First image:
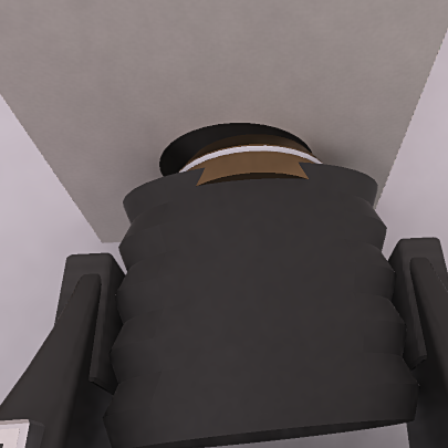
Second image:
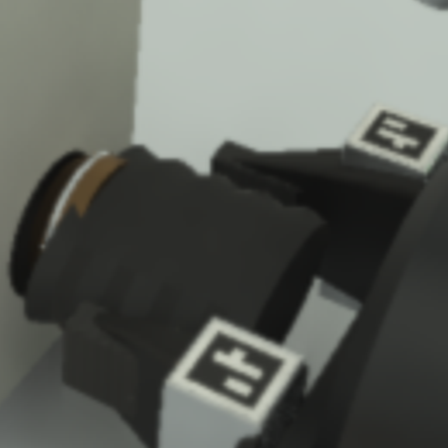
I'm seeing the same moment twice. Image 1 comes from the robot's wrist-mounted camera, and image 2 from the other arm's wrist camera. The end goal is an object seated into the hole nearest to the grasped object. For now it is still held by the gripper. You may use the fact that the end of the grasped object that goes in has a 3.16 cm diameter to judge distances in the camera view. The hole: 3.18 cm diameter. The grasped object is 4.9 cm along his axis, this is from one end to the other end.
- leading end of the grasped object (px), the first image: [251, 168]
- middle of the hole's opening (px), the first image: [237, 167]
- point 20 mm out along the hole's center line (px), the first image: [239, 259]
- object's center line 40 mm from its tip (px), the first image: [264, 376]
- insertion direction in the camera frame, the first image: [-0.08, -0.83, 0.55]
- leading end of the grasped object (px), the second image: [61, 217]
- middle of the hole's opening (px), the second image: [52, 224]
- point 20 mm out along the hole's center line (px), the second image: [139, 261]
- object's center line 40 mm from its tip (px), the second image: [240, 292]
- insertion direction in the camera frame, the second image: [-0.85, -0.31, 0.42]
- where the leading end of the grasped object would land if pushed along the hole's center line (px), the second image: [59, 217]
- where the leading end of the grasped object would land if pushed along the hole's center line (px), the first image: [251, 167]
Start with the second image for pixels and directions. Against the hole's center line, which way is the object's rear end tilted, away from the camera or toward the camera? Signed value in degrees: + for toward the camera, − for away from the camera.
-1
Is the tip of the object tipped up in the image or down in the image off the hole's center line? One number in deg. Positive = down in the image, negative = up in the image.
0
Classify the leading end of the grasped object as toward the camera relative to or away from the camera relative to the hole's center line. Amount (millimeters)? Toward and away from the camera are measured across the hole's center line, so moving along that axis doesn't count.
away, 2 mm
